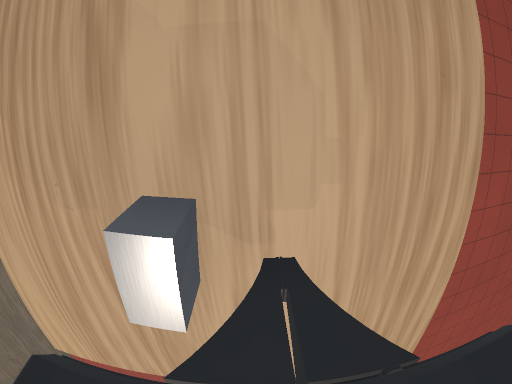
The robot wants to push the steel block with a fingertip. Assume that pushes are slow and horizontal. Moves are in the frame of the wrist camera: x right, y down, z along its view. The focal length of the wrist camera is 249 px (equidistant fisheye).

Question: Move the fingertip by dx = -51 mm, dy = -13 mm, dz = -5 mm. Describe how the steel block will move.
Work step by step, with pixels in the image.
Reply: The push goes from (278, 263) to (159, 233).
In the image, it goes mostly left.
The center of mass is at (160, 262). Projected to the push's height, it's at (164, 255).
The push's line passes above the center of mass.
Pushing left, above the center of mass, turns it counterclockwise.
Answer: It slides, and turns counterclockwise by about 45° (seen from above).
